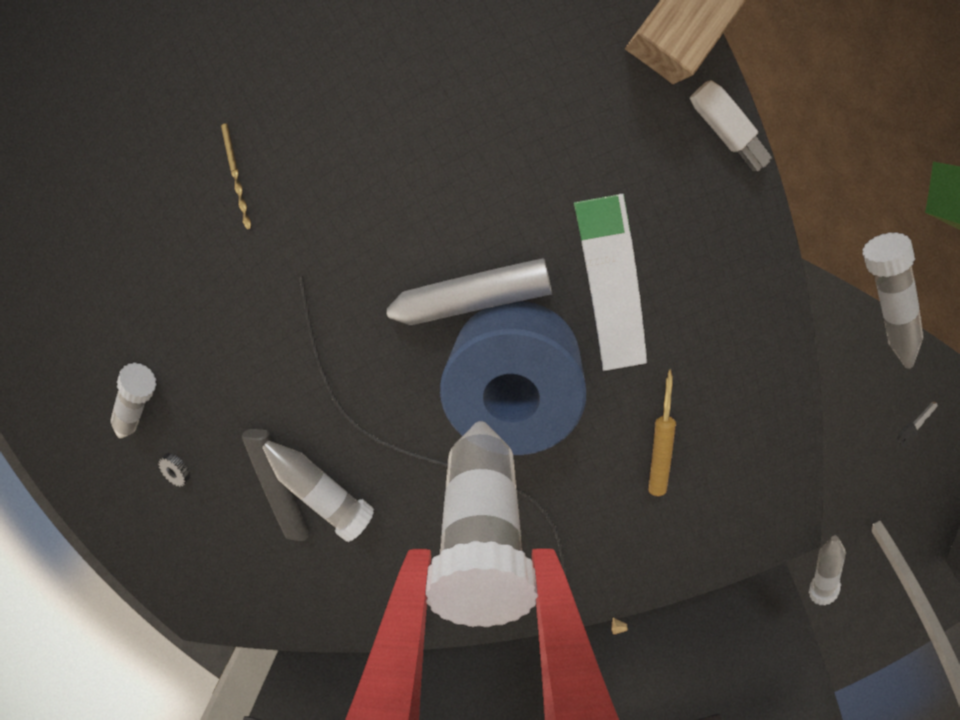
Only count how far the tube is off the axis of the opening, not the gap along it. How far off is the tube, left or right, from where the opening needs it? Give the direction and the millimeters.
12 mm left
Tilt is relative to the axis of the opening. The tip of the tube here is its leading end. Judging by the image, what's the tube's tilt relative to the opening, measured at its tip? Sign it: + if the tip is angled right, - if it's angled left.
-6.9°
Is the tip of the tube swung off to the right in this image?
No.
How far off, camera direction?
5 mm too far from the camera.
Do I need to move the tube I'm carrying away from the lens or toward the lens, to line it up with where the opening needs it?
I need to move it toward the lens.
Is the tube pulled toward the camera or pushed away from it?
pushed
